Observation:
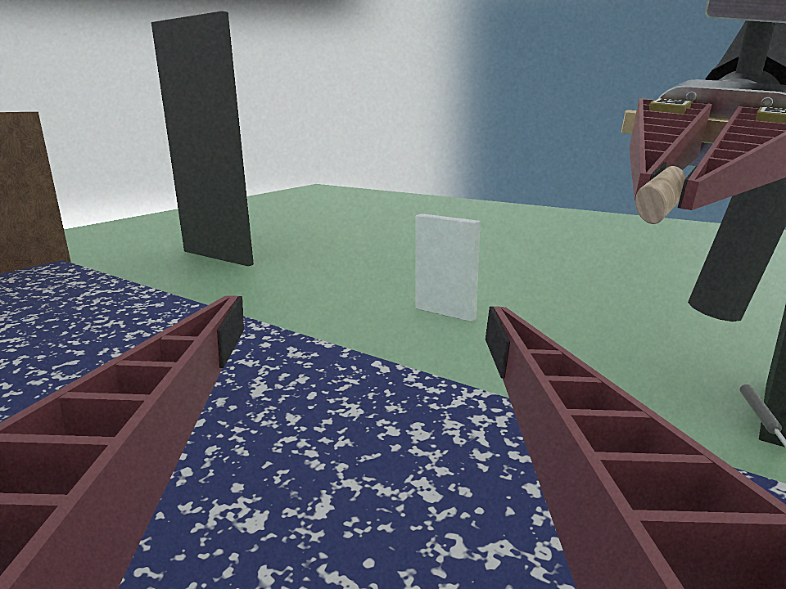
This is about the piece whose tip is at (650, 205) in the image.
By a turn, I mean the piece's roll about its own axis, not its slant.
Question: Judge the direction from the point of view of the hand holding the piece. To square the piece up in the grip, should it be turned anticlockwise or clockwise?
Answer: anticlockwise

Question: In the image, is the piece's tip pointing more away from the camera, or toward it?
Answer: toward

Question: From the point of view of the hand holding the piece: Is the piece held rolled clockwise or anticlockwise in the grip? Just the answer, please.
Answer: clockwise

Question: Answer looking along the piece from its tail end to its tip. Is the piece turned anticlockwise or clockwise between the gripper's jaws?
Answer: clockwise
